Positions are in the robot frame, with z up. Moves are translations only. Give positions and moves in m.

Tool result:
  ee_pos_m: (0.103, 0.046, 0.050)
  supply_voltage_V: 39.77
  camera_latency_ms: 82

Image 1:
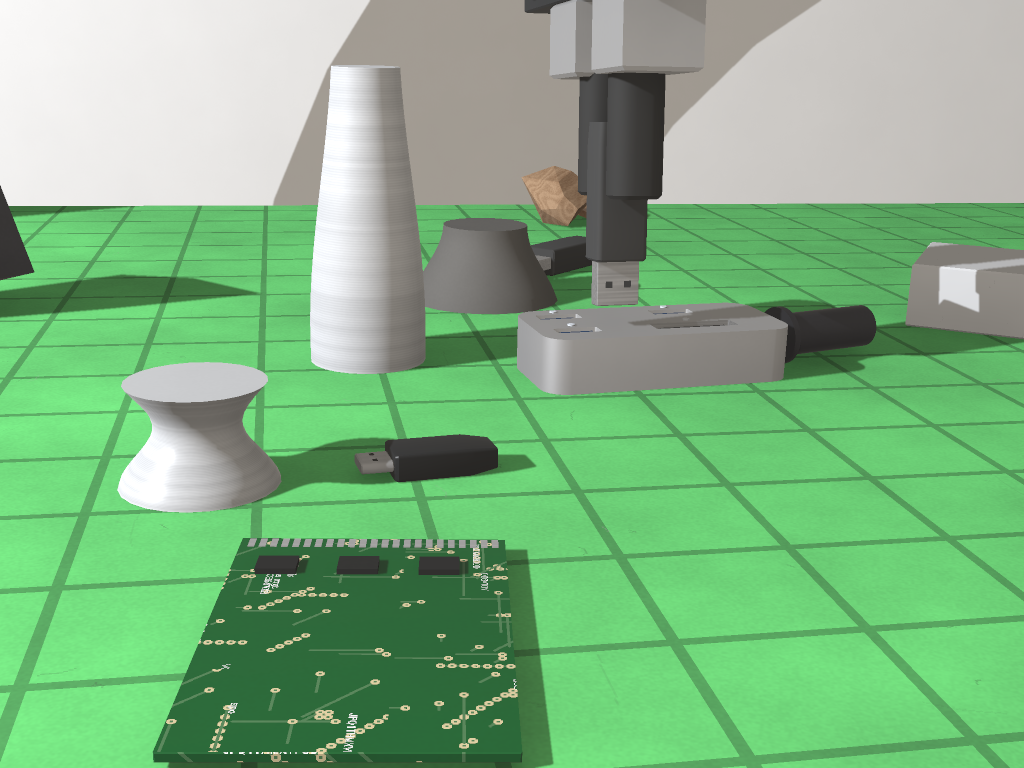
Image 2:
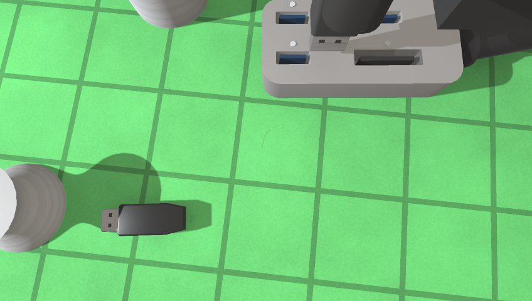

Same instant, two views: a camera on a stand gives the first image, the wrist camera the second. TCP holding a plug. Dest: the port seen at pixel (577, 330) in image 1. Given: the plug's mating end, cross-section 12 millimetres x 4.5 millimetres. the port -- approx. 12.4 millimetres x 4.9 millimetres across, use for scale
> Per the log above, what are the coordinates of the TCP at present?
(0.103, 0.046, 0.050)

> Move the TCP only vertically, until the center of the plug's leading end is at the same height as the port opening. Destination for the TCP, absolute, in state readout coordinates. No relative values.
(0.103, 0.046, 0.044)
